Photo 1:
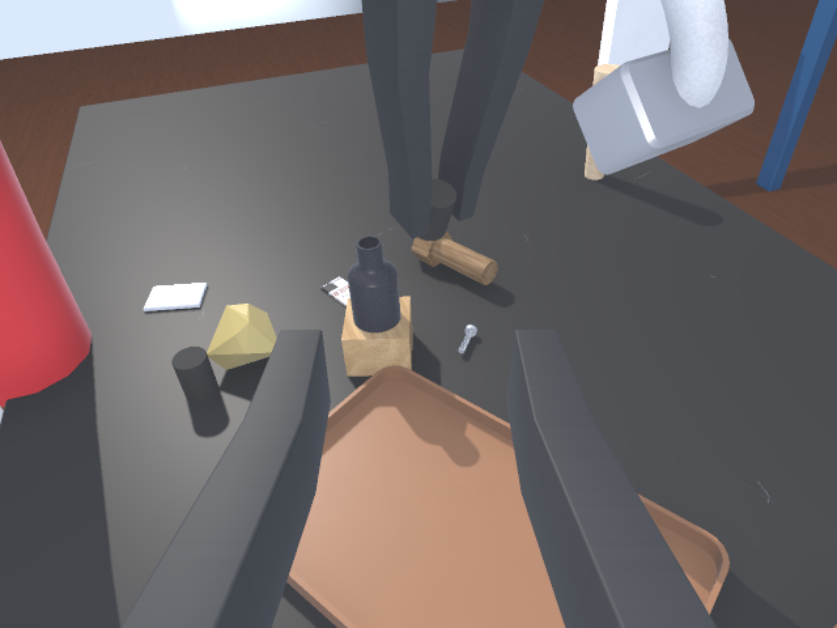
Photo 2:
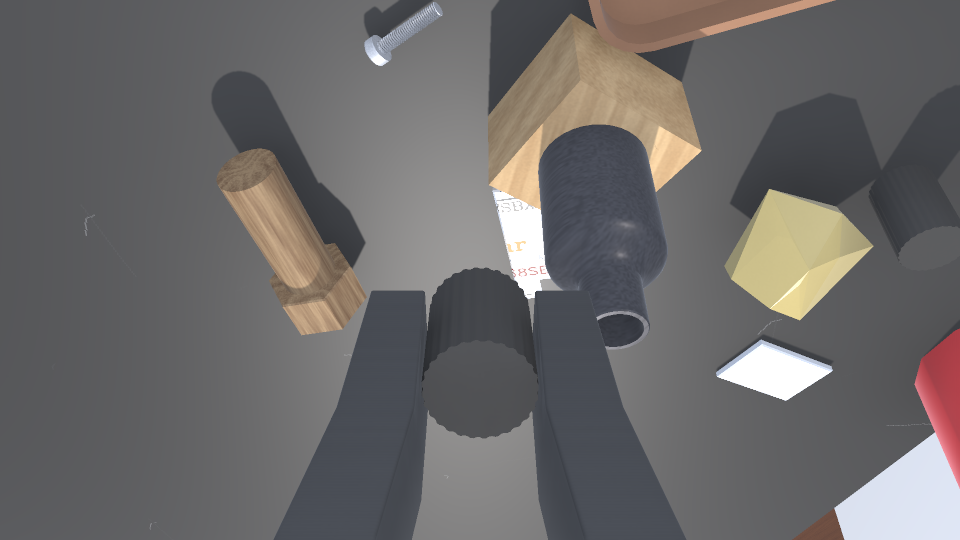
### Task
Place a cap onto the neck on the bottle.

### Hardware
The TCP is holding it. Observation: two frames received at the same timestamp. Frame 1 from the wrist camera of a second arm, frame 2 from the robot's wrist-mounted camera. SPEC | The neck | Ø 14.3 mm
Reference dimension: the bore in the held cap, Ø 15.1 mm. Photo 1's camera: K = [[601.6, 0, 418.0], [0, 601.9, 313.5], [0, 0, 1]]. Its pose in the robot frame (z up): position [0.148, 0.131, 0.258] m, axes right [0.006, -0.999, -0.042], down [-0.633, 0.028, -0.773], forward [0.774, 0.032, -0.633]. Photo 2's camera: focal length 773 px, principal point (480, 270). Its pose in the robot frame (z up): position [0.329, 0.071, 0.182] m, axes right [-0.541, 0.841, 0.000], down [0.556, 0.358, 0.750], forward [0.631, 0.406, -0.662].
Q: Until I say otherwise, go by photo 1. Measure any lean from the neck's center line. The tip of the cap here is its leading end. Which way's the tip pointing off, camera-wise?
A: Away from the camera.
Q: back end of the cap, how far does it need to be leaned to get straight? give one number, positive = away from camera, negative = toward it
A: +20°
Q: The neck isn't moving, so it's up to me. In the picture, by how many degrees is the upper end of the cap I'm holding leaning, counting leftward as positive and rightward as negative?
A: -10°
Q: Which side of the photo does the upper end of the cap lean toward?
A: The right.
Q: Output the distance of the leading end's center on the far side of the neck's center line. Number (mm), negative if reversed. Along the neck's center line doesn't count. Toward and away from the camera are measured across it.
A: 1.4
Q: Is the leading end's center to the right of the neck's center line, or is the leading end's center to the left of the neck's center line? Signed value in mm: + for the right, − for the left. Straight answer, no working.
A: 32.8
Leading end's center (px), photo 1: (428, 227)
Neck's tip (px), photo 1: (368, 242)
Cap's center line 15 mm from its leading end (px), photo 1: (433, 208)
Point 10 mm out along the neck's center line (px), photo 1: (367, 226)
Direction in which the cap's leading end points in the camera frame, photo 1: [-0.16, 0.51, 0.84]
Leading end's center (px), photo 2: (479, 312)
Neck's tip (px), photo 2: (616, 330)
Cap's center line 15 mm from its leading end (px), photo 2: (479, 353)
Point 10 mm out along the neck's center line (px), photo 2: (622, 369)
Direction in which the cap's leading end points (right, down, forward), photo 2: [-0.01, -0.44, 0.90]
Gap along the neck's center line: 6.3 mm
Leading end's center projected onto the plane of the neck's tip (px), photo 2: (479, 287)
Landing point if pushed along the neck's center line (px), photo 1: (428, 237)
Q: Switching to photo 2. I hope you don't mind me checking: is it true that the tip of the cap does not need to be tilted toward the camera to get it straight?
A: No
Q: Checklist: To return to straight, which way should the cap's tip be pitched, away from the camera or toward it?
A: The tip should be pitched 22° toward the camera.
